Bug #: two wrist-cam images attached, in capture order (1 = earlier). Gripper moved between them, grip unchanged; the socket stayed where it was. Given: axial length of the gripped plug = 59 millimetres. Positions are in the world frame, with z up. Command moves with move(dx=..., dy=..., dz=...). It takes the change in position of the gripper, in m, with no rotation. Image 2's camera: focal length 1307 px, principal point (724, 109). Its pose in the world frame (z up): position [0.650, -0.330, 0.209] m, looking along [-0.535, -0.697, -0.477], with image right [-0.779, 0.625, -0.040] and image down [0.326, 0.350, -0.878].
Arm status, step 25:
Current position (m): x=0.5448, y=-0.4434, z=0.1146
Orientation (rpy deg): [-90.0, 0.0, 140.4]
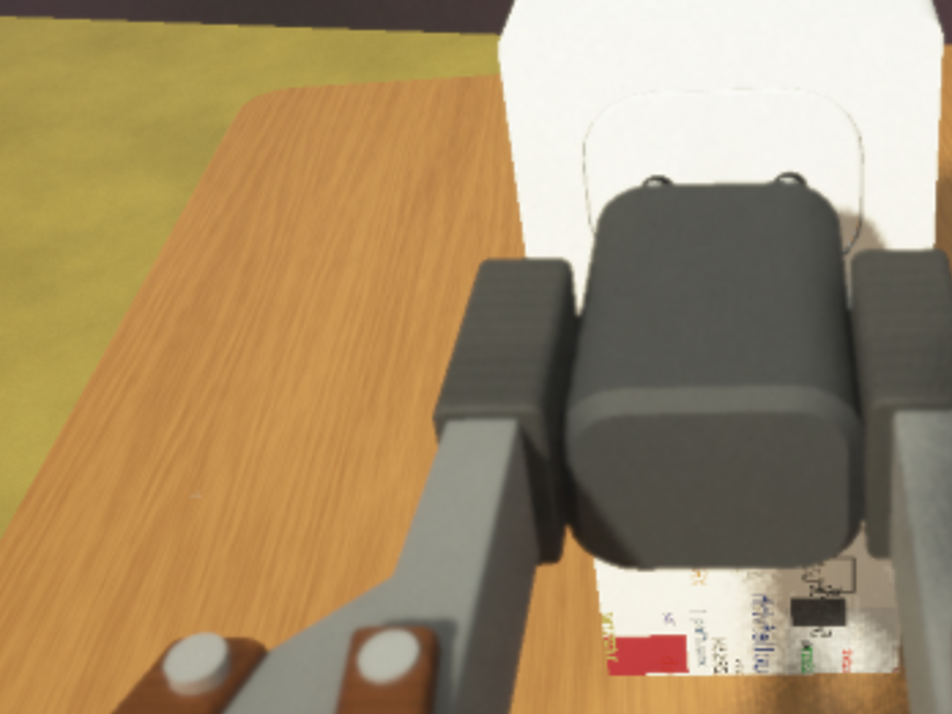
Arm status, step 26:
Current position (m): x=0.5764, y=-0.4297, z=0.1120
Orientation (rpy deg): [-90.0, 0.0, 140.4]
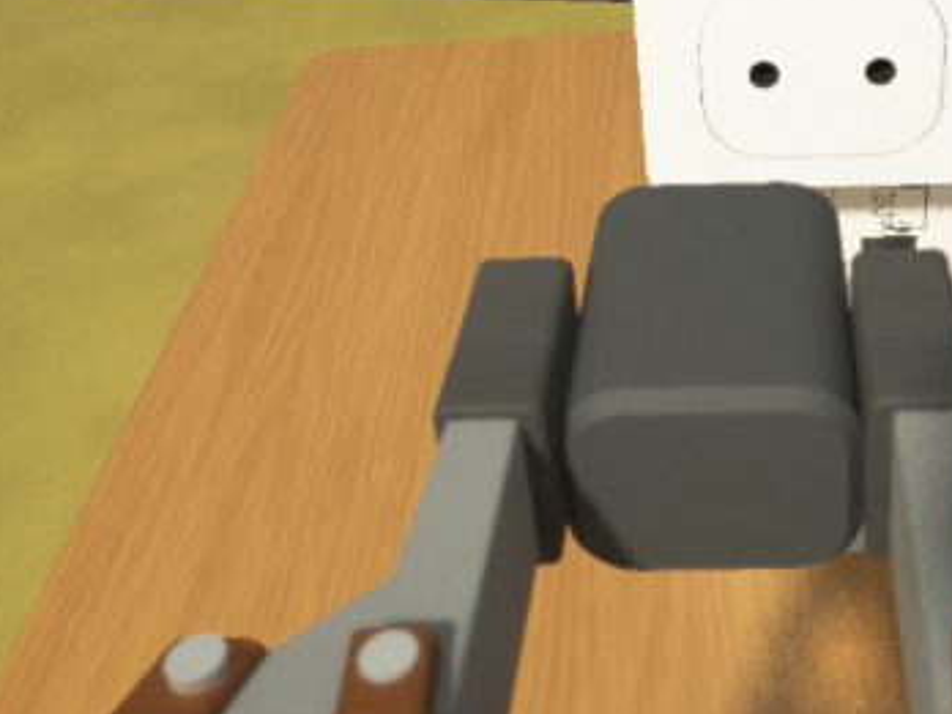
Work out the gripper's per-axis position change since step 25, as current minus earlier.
x=0.0316, y=0.0137, z=-0.0026
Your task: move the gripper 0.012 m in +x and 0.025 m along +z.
move(dx=0.0120, dy=0.0000, dz=0.0250)
